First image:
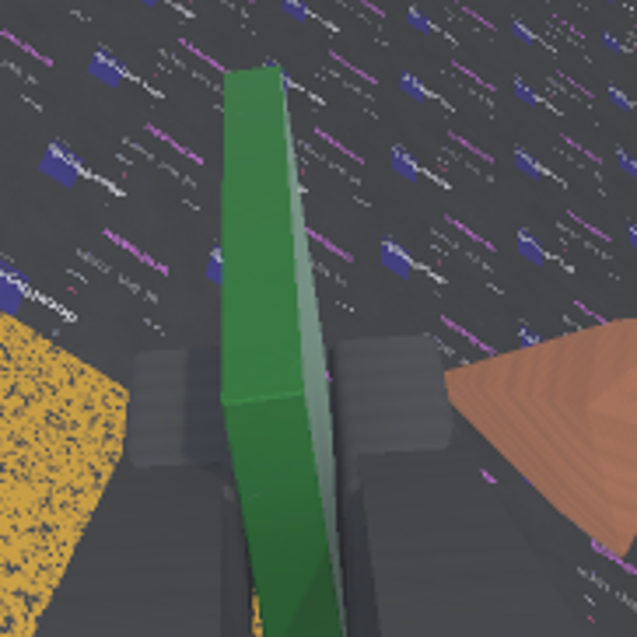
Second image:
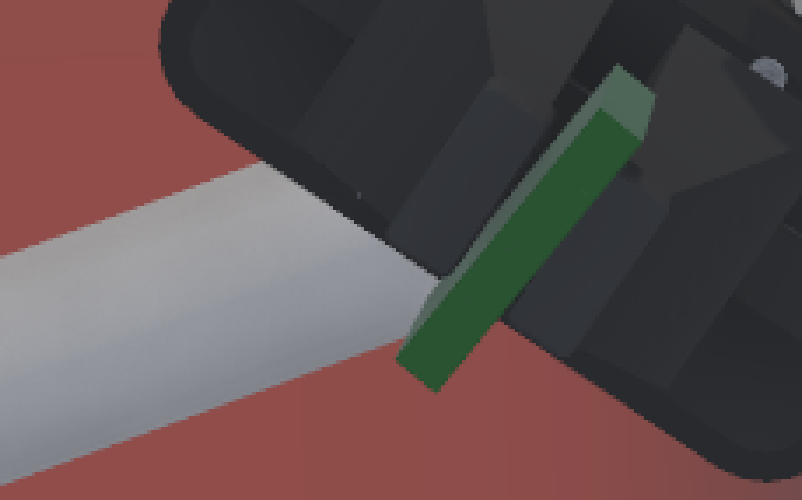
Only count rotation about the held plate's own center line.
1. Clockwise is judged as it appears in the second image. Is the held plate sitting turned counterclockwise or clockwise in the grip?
clockwise
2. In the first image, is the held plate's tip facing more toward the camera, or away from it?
away
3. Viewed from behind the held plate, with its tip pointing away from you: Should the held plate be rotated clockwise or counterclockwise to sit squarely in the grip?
clockwise
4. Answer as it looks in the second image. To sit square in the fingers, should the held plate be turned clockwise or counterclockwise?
counterclockwise
